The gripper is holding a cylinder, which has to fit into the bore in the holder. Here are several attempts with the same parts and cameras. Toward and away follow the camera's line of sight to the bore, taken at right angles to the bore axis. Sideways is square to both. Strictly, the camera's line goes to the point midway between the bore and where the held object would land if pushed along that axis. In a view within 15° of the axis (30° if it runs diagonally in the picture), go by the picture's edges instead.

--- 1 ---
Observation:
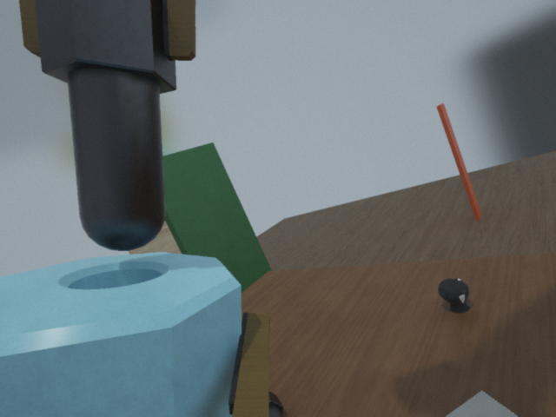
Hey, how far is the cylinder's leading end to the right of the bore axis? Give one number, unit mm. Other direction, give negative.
+2.7
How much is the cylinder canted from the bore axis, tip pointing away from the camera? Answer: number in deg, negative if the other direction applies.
+3
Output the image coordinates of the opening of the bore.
(118, 273)
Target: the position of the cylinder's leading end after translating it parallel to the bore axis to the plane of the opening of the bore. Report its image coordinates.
(128, 266)
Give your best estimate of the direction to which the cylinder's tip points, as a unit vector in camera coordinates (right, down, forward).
[0.00, 0.99, 0.12]
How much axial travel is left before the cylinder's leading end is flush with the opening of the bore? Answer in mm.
5.4 mm

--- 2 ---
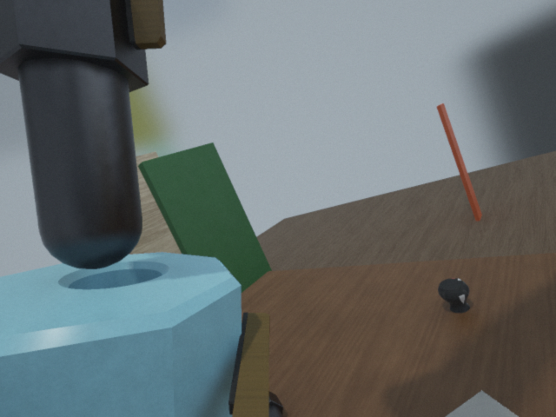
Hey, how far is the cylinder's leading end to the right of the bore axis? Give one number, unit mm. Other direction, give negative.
-4.3
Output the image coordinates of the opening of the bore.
(118, 273)
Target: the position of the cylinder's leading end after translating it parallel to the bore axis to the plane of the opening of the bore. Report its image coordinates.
(100, 278)
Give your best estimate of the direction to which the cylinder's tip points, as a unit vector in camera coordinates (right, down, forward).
[0.07, 0.99, 0.07]
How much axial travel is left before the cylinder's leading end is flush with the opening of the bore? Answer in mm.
3.1 mm

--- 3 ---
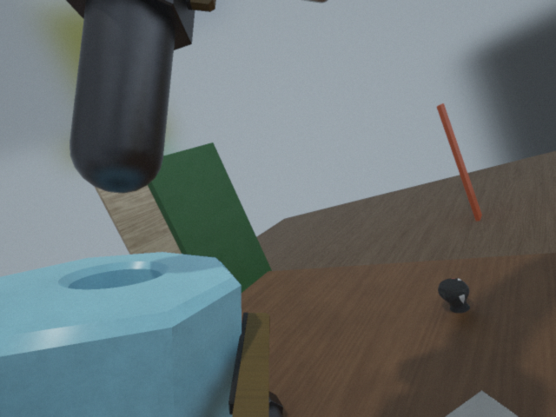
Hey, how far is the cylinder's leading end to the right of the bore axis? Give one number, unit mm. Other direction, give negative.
0.0
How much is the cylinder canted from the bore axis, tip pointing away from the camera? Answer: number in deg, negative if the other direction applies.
-4
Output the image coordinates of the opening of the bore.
(118, 273)
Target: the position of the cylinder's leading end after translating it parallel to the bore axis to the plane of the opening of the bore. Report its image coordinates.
(118, 273)
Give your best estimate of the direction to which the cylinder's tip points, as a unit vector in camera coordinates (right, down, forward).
[-0.07, 1.00, -0.06]
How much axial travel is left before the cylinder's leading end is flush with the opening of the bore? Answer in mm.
23.3 mm

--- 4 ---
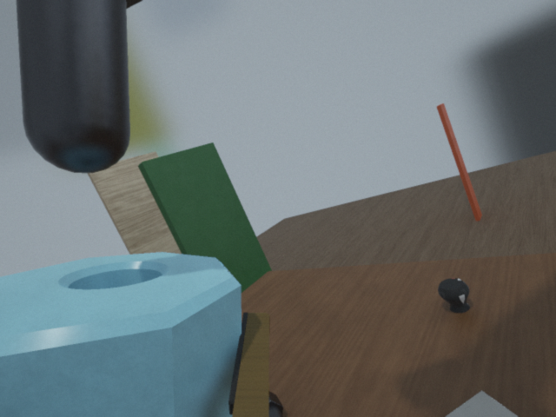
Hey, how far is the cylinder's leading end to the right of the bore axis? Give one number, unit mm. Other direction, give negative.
-7.4
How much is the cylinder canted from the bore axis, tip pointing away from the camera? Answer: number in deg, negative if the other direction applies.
0
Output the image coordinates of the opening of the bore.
(118, 273)
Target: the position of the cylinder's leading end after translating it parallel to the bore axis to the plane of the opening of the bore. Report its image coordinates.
(87, 277)
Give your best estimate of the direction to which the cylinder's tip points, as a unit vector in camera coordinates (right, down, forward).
[0.00, 1.00, 0.06]
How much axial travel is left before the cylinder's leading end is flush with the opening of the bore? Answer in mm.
28.5 mm

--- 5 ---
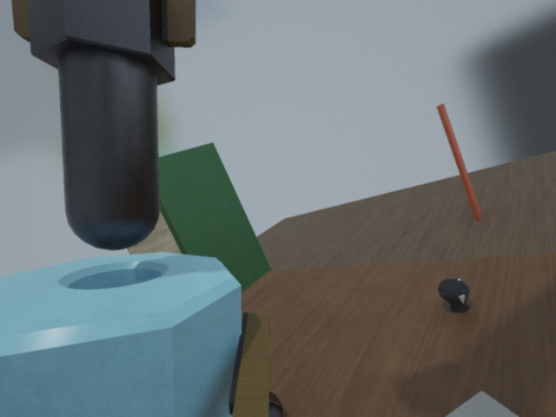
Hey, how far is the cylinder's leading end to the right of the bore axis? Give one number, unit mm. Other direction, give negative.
0.0
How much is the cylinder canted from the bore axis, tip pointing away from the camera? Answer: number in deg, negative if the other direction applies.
0
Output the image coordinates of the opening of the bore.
(118, 273)
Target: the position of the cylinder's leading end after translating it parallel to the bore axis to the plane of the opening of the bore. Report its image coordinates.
(118, 273)
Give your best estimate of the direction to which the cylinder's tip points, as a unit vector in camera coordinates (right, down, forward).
[0.00, 1.00, 0.06]
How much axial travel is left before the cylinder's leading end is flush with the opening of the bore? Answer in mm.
7.1 mm

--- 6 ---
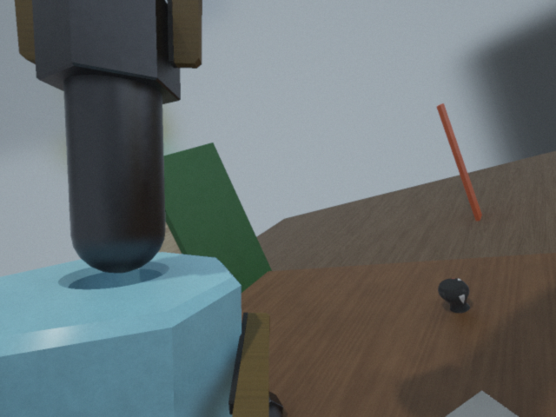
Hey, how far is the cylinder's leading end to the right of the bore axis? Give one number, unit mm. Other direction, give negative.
+1.1
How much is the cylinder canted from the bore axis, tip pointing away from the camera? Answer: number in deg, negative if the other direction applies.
0
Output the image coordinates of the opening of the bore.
(118, 273)
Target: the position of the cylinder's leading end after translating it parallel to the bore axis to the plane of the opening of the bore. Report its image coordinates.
(122, 274)
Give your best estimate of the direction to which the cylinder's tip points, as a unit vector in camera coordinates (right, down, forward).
[0.00, 1.00, 0.06]
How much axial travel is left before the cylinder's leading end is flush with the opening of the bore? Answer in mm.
0.9 mm

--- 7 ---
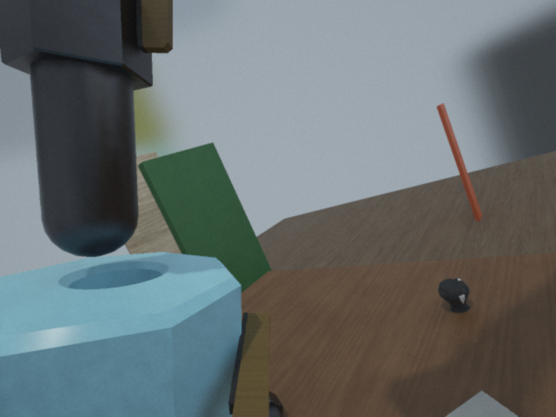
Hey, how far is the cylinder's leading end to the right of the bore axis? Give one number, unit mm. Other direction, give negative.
-5.3
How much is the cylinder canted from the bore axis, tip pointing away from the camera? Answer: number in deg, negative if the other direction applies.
+3
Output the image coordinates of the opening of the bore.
(118, 273)
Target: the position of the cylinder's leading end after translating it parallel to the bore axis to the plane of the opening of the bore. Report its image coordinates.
(96, 271)
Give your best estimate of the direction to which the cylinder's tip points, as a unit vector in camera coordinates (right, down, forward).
[-0.01, 0.99, 0.11]
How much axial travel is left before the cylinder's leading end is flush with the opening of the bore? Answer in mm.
5.0 mm

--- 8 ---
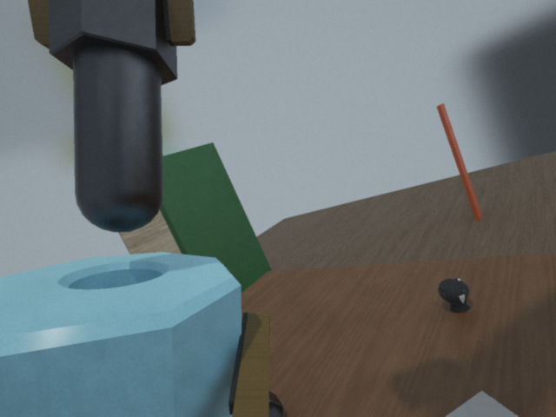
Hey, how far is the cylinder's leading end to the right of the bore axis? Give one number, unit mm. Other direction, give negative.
+1.5
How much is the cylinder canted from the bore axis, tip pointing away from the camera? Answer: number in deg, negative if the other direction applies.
-6
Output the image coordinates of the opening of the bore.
(118, 273)
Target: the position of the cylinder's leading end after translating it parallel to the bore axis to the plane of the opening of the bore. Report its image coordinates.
(123, 269)
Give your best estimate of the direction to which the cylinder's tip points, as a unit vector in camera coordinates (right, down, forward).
[0.04, 1.00, -0.03]
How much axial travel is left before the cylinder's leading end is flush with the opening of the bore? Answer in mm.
11.3 mm
